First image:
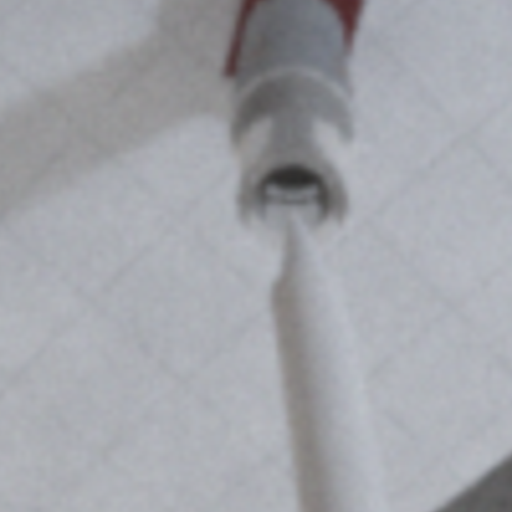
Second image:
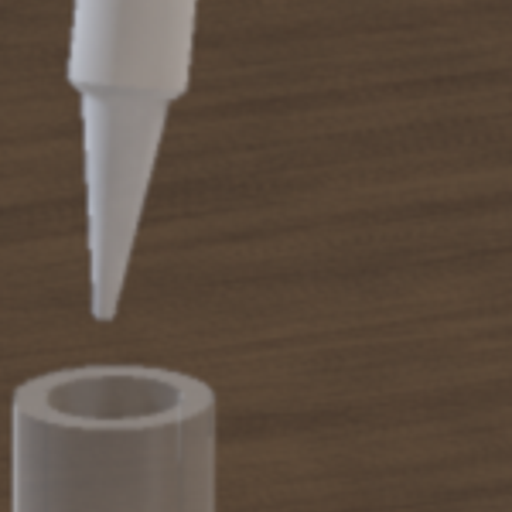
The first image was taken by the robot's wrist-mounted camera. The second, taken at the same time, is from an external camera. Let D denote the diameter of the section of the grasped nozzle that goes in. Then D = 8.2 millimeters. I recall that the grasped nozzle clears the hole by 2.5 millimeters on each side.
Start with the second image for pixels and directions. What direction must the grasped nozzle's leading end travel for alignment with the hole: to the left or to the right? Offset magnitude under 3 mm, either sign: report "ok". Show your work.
Tip at (103, 318), hole at (113, 397)
Gap along the axis ≈ 8.1 mm
Pushed straight in, it lands at (103, 399)
Its miss has a component of 9.4 px to the left
Scale that way ≈ 10.54 px/mm
Offset = 9.4 / 10.54 = 0.9 mm
So: ok
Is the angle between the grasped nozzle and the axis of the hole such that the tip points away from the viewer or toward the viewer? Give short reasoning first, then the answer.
If it were straight, the grasped nozzle would be seen about 72° from end-on
It's seen about 85° from end-on
Its rear end leans 85 - 72 = 13° away from the viewer, so its tip points toward the viewer
So: toward
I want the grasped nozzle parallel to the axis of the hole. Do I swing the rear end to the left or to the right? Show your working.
Tip at (103, 318)
20 mm back along its center line: (125, 106)
If it were straight, that would be at (102, 113)
The difference has a component of 22.4 px to the right
At about 10.68 px/mm, that's 22.4 / 10.68 = 2.1 mm
Its rear end leans asin(2.1 / 20) = 6° that way, so its tip points to the left
So: left
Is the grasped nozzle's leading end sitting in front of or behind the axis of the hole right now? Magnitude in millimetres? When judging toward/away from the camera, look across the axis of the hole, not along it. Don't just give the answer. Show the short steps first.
The second image: tip at (103, 318), hole at (113, 397)
The first image: tip at (292, 211), hole at (292, 201)
Let g be the gap along the axis, d the offset away from the second image's camera, and s the offset to the right in the second image
s ≈ -0.9 mm
In the second image it looks 7.5 mm out along the axis: 0.95 g + 0.31 d = 7.5
In the first image it looks 0.1 mm across the axis (right is positive): 0.76 d - 0.65 s = 0.1
Solving: g = 8.1 mm, d = -0.6 mm
So: in front, 0.6 mm
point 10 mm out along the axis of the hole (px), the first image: (292, 222)
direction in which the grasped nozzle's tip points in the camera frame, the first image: [-0.07, -0.72, 0.69]
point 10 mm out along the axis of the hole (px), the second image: (112, 296)
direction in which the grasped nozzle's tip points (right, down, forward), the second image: [-0.09, 0.98, 0.19]
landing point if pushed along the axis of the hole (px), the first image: (292, 195)
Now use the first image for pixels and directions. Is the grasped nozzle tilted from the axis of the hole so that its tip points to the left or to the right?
left
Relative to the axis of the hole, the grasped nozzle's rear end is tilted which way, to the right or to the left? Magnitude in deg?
right, 6°
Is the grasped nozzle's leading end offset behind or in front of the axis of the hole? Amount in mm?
in front, 1.1 mm
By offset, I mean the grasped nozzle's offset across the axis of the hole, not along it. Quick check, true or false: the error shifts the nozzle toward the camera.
True
